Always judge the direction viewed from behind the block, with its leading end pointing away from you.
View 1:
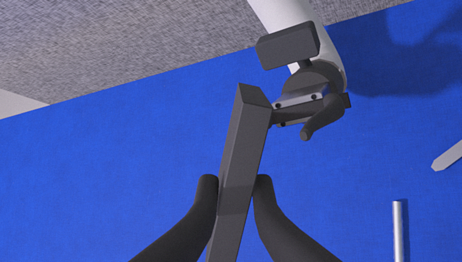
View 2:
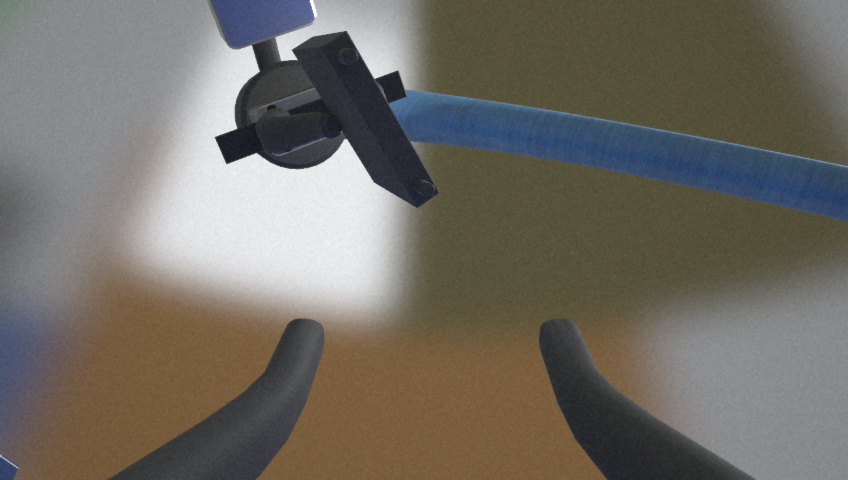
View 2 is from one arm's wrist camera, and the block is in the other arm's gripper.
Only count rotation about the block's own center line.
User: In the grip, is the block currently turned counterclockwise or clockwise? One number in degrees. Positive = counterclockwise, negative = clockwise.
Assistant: -12
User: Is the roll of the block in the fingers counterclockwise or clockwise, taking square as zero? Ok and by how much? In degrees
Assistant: clockwise, 12 deg
